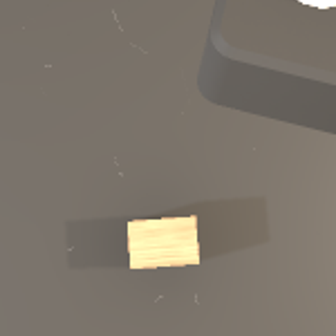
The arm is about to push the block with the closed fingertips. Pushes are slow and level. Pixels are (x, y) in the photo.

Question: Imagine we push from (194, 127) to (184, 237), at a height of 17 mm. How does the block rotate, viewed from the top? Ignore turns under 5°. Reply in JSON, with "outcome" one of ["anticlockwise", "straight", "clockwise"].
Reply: {"outcome": "clockwise"}
